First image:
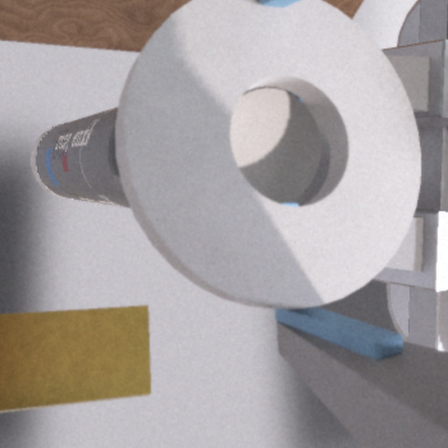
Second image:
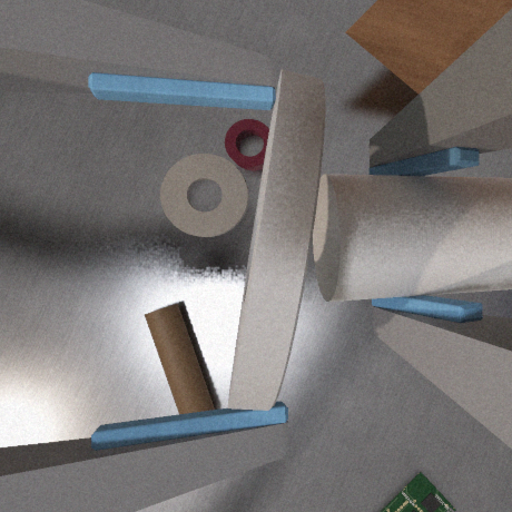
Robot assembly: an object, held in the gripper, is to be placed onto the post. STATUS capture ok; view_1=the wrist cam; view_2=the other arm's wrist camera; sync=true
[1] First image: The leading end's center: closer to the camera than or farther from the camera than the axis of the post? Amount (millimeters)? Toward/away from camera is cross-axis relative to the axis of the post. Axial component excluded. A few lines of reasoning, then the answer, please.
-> The first image: leading end at (276, 148), post at (272, 146)
The second image: leading end at (292, 242), post at (324, 238)
Let g be the gap along the axis, d the offset away from the first image's camera, and s the offset downward in the first image
s ≈ 0.2 mm
In the first image it looks 0.5 mm out along the axis: 0.5 g + 0.87 d = 0.5
In the second image it looks 4.8 mm out along the axis: 0.98 g - 0.21 d - 0.03 s = 4.8
Solving: g = 4.5 mm, d = -2.0 mm
Answer: 2.0 mm closer
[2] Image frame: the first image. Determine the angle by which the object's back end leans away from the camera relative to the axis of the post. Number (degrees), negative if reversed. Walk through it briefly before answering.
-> Leading end at (276, 148)
10 mm back along its center line: (308, 132)
If it were straight, that would be at (312, 145)
The difference has a component of 2.5 px closer to the camera
At about 6.05 px/mm, that's 2.5 / 6.05 = 0.4 mm
Its back end leans asin(0.4 / 10) = 2° that way, so its leading end points farther from the camera
Answer: -2
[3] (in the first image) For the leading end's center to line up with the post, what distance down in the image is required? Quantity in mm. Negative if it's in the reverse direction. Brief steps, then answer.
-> Leading end at (276, 148), post at (272, 146)
Gap along the axis ≈ 4.5 mm
Pushed straight on, it lands at (261, 149)
Its miss has a component of 1.5 px down in the image
Scale that way ≈ 6.31 px/mm
Offset = 1.5 / 6.31 = 0.2 mm
Answer: -0.2
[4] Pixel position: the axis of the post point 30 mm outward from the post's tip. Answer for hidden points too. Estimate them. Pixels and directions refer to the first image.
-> (398, 137)
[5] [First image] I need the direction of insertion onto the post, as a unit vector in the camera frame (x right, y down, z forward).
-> [-0.56, 0.00, 0.83]
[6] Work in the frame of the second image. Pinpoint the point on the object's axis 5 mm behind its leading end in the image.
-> (257, 236)
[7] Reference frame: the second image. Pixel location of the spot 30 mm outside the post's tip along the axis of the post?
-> (90, 243)
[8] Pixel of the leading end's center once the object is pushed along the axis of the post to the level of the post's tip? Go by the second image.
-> (322, 241)
